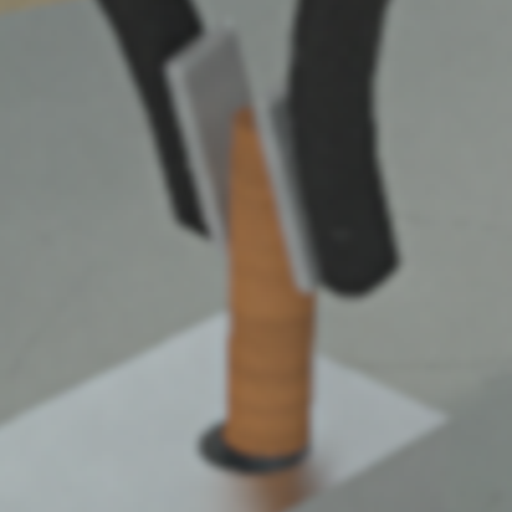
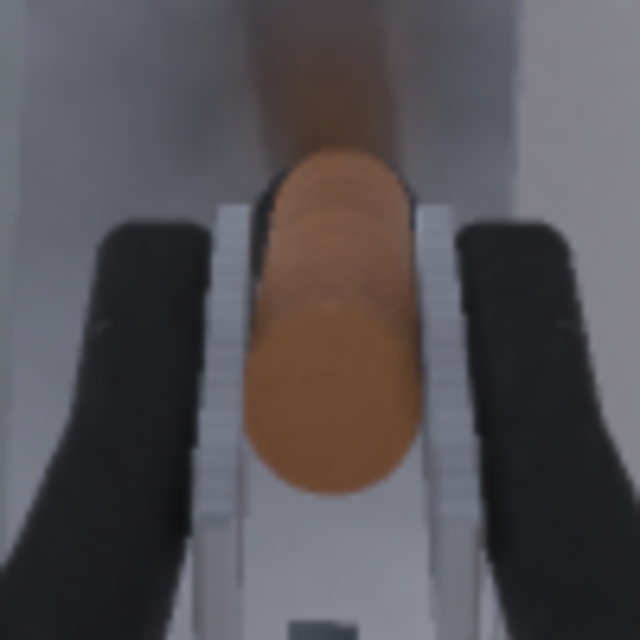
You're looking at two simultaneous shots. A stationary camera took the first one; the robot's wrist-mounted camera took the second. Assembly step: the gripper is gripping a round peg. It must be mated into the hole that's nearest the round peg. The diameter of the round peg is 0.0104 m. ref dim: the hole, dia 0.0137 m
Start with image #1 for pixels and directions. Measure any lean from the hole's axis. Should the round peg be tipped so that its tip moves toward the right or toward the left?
Its tip should move toward the right.
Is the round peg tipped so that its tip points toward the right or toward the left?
Its tip points toward the left.
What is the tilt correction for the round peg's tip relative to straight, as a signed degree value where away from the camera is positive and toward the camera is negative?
+5°
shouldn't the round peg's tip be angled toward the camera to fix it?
no
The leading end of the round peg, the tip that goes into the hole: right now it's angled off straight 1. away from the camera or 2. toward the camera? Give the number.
2
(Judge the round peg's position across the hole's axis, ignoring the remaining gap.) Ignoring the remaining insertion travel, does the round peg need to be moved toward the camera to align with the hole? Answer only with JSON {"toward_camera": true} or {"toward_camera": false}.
{"toward_camera": true}
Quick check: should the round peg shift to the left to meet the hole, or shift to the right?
It should shift to the left.
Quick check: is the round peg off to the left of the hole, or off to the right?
It's off to the right.
